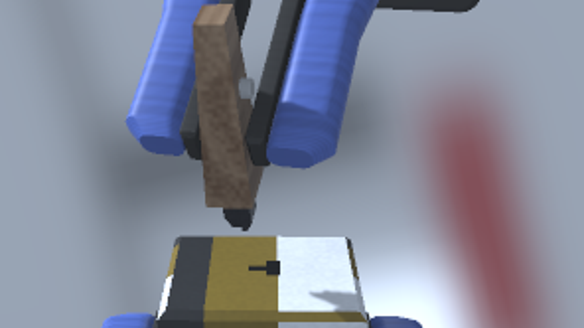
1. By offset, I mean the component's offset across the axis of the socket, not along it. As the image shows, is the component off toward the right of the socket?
No

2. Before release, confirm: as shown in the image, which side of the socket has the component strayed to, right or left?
Left

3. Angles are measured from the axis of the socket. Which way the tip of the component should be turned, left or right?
It should be turned to the left.

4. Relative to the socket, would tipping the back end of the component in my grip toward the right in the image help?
Yes

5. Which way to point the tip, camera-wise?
Toward the camera.

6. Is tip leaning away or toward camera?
away

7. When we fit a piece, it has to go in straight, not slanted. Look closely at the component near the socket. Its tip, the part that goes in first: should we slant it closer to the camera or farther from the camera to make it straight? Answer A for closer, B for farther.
A

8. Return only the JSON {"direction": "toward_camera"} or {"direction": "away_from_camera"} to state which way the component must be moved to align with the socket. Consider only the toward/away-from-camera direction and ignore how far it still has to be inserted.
{"direction": "away_from_camera"}

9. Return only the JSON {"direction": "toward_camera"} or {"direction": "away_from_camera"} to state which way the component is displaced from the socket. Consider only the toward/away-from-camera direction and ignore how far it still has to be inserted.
{"direction": "toward_camera"}
